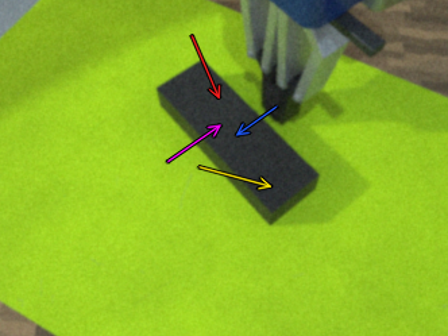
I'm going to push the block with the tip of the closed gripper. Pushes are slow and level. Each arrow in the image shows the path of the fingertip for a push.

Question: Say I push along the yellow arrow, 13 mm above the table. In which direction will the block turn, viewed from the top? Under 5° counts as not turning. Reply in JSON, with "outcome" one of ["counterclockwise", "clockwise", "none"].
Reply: {"outcome": "counterclockwise"}
